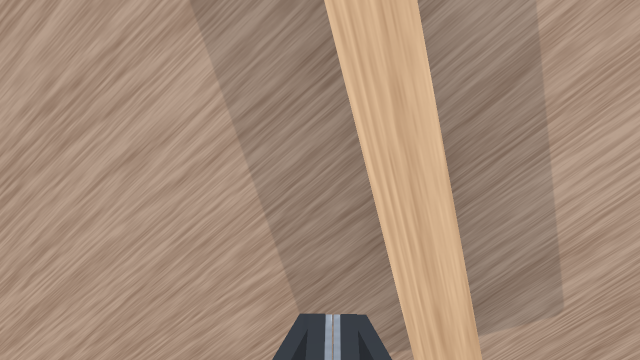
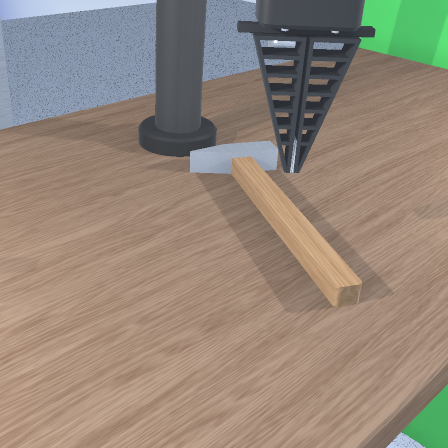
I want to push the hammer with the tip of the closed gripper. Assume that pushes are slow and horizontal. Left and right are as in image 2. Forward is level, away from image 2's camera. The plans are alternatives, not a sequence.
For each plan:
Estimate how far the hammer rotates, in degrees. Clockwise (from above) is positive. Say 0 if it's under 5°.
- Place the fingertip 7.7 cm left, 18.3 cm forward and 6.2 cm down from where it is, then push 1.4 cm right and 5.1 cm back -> -33
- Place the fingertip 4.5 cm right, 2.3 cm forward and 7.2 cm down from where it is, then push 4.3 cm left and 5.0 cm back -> 14
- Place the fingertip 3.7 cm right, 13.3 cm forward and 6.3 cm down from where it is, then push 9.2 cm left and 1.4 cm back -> 51
